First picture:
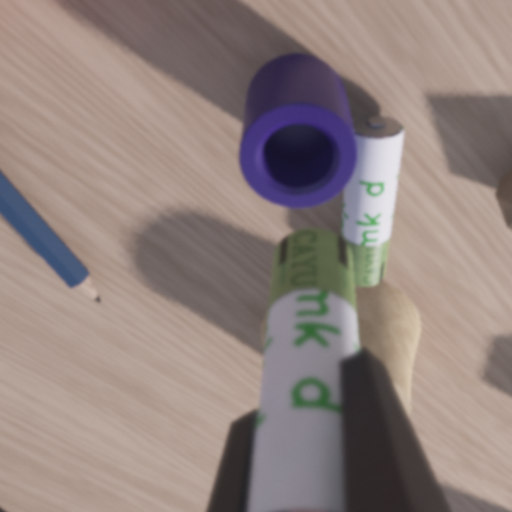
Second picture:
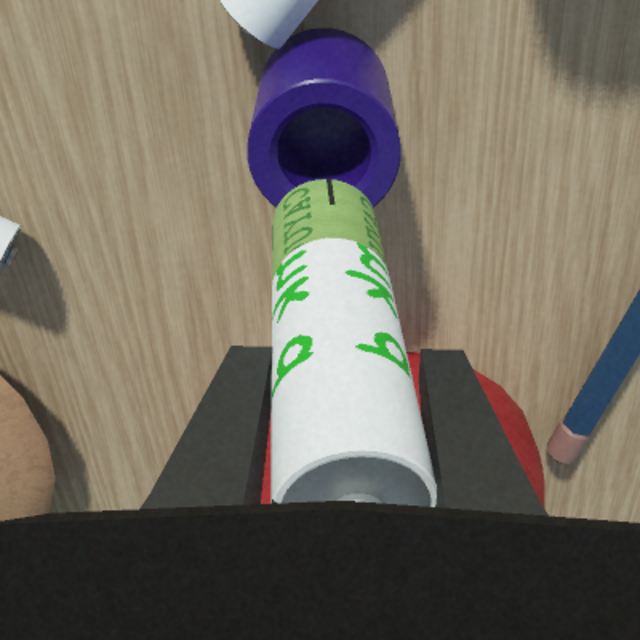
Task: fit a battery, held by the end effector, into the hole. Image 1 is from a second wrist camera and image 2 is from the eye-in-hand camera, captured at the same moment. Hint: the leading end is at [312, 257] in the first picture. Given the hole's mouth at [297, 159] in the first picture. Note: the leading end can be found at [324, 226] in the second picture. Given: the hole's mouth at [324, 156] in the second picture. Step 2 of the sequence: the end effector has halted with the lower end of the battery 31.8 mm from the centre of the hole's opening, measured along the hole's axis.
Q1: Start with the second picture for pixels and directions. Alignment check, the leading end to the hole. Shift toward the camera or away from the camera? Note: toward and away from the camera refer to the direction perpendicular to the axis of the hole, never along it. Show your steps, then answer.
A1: The second picture: leading end at [324, 226], hole at [324, 156]
The first picture: leading end at [312, 257], hole at [297, 159]
Let g be the gap along the axis, d the offset away from the second picture's camera, and s the offset to the right in the second picture
s ≈ 0.1 mm
In the second picture it looks 9.3 mm out along the axis: 0.4 g + 0.92 d = 9.3
In the first picture it looks 17.8 mm out along the axis: 0.48 g - 0.7 d + 0.53 s = 17.8
Solving: g = 31.6 mm, d = -3.7 mm
So: away
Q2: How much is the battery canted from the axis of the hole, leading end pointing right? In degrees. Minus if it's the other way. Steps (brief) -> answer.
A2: Leading end at [324, 226]
30 mm back along its center line: [339, 362]
If it were straight, that would be at [323, 362]
The difference has a component of 15.7 px right
At about 9.47 px/mm, that's 15.7 / 9.47 = 1.7 mm
Its back end leans asin(1.7 / 30) = 3° that way, so its leading end points left
So: -3
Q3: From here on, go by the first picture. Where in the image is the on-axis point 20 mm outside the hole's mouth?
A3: [299, 208]
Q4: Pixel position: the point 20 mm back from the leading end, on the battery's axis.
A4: [311, 341]
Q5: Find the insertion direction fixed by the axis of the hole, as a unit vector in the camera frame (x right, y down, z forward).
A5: [0.03, -0.59, 0.80]
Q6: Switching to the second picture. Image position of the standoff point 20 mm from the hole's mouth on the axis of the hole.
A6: [323, 209]
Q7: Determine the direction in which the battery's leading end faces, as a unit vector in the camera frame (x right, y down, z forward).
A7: [-0.08, -0.59, 0.81]
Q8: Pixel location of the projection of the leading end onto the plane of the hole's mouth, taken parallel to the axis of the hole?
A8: [324, 136]
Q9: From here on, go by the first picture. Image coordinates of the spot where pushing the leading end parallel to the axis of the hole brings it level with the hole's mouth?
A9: [307, 170]
